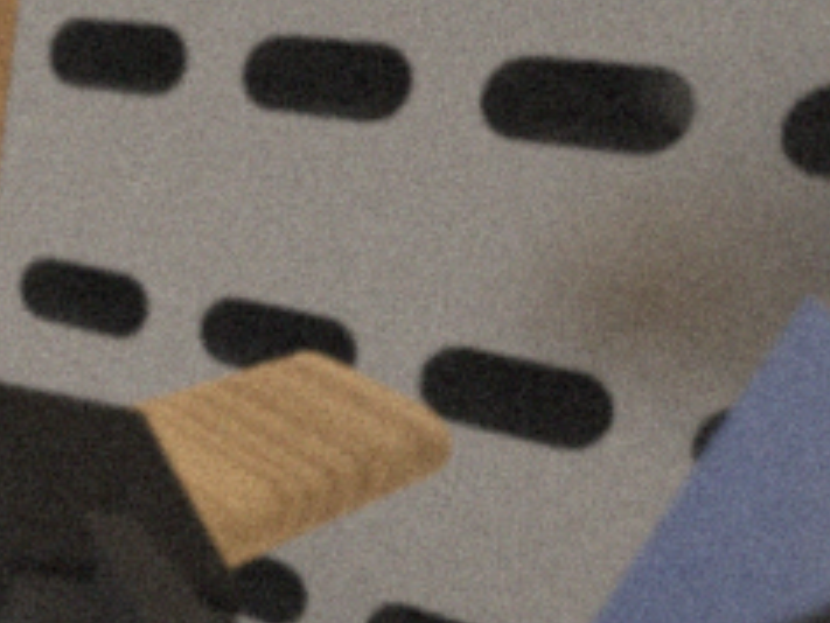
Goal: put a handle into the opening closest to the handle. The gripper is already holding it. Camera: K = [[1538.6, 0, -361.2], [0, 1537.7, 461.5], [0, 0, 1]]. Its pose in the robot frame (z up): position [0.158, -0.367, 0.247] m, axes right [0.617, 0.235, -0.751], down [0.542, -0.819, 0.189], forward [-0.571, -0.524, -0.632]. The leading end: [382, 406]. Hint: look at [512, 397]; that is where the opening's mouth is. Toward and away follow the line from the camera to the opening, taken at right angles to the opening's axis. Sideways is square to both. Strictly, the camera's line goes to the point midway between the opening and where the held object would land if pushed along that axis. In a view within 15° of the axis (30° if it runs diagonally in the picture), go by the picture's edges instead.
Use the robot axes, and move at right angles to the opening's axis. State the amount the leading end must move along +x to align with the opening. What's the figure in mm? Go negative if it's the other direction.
2.7

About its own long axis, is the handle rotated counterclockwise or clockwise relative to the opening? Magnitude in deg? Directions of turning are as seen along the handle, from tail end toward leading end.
Clockwise, 15 degrees

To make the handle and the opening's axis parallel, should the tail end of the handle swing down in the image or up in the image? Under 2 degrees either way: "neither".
neither

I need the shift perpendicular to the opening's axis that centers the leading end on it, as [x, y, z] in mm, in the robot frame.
[2.7, -2.5, 0.0]

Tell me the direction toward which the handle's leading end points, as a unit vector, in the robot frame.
[0.00, 0.00, -1.00]

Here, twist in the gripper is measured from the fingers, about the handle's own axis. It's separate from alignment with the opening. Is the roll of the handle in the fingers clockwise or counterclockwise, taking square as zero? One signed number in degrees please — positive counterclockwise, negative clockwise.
0

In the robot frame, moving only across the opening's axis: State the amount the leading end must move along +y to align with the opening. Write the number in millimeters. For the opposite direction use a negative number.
-2.5

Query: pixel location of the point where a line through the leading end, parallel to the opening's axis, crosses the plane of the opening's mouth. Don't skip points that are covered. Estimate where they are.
[500, 362]

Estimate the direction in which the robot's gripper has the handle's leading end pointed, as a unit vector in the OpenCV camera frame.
[0.75, -0.19, 0.63]

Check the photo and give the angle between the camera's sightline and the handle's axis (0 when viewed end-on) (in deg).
26 degrees
